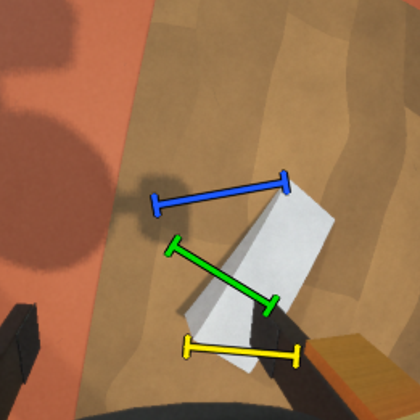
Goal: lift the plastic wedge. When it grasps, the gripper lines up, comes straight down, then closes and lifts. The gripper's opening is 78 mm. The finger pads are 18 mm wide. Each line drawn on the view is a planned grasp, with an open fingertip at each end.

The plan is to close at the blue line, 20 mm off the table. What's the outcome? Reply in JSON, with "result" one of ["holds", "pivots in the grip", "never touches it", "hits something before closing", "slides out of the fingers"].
{"result": "never touches it"}
